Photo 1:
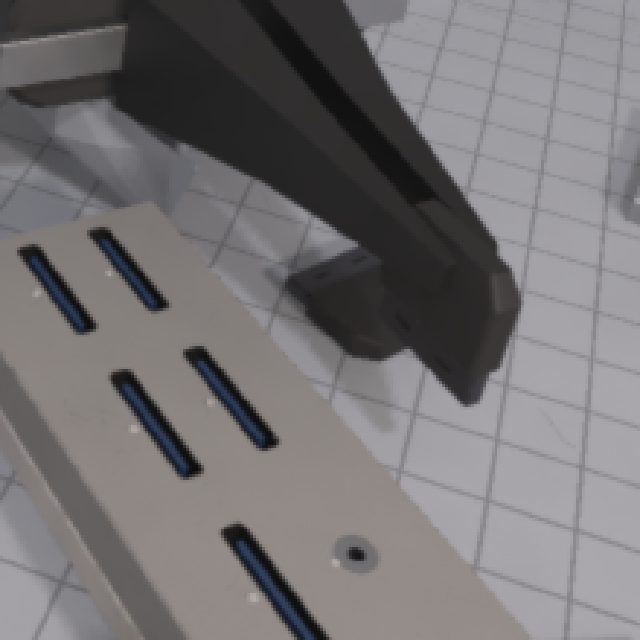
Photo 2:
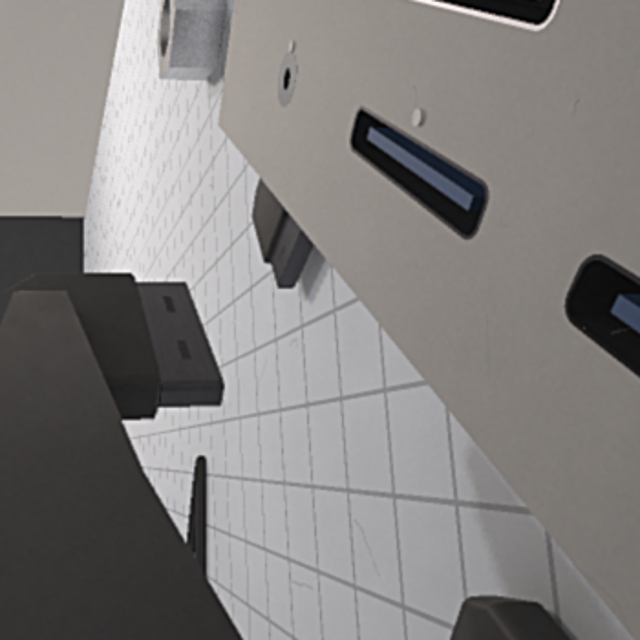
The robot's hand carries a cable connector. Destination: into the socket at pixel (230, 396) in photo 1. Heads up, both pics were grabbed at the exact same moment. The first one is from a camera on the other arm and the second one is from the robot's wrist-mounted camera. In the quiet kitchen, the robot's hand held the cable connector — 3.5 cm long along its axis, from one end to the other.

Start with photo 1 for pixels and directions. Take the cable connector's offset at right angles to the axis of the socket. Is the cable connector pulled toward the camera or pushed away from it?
pushed
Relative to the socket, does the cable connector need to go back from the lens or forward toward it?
Forward toward the lens, 13.3 mm.
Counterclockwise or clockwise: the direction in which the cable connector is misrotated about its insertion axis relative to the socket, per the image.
clockwise
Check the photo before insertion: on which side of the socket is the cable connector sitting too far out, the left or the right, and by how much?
The right, 41.4 mm
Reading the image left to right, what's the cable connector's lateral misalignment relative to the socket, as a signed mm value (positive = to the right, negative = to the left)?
+41.4 mm
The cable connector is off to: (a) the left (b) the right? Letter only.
b
